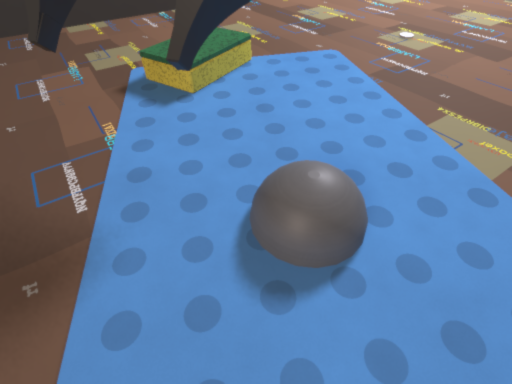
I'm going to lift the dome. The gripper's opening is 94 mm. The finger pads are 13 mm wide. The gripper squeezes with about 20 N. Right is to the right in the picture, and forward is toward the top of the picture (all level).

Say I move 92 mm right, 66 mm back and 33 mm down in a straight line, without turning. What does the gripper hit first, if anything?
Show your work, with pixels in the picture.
Path of the gripper's tip: [105, 56] to [256, 165]
Height above the table: 76 mm to 43 mm
Nothing is in the way.
Answer: Nothing
